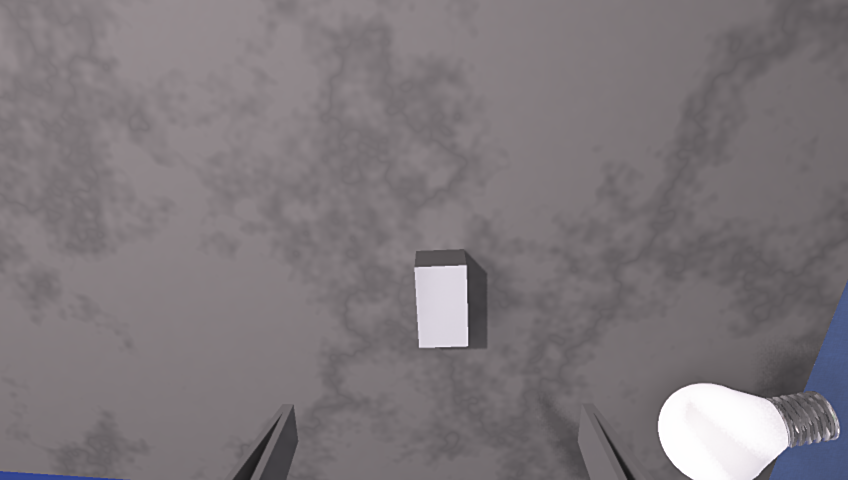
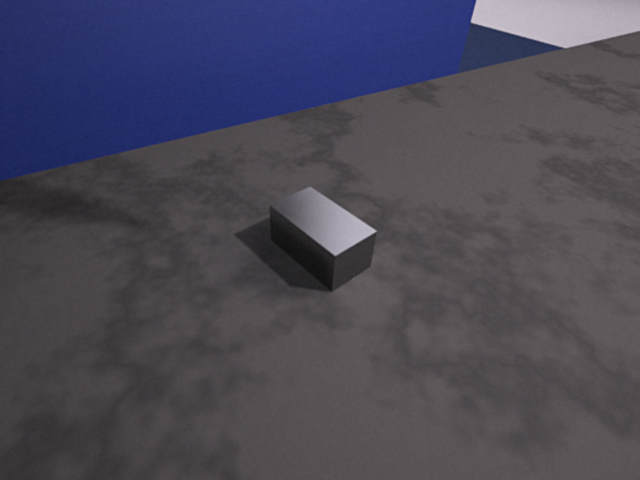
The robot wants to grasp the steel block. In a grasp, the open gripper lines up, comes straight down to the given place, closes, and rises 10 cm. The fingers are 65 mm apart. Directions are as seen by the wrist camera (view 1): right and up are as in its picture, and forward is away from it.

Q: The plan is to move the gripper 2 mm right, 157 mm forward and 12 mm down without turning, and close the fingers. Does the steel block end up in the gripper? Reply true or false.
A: true

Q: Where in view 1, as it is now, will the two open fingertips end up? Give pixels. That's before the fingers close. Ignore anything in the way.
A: (372, 338) and (492, 338)
